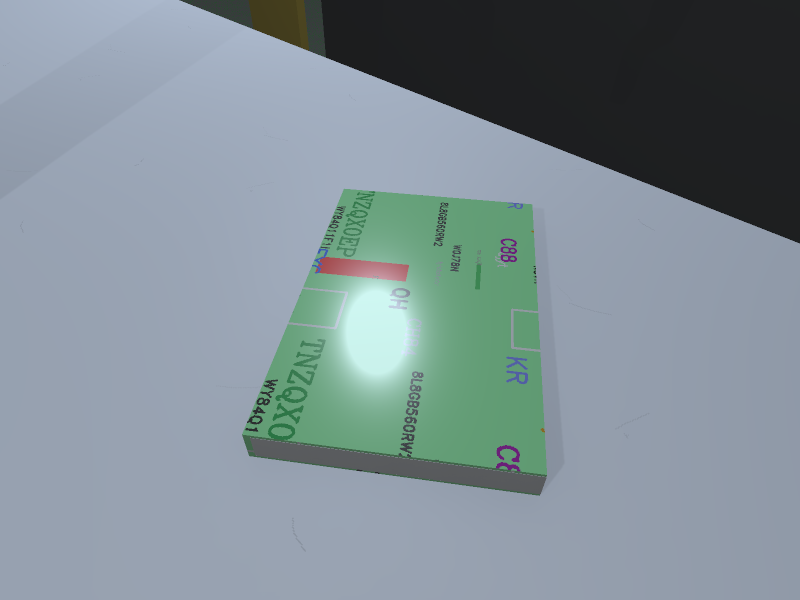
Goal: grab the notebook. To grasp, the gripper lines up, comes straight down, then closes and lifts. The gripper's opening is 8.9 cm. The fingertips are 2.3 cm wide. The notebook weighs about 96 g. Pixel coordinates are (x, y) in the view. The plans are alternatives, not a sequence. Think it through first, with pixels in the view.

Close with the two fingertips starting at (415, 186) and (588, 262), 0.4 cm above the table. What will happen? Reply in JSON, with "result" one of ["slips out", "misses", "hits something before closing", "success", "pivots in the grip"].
Way in: clear.
The fingers overlap it by 0.7 cm from their tips.
They meet a corner or a slope.
That's too steep for friction to hold.
Answer: {"result": "slips out"}

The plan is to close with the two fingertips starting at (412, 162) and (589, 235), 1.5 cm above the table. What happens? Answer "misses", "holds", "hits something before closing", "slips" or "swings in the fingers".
Way in: clear.
Between the pads: nothing. They close 0.4 cm short of it.
Answer: misses
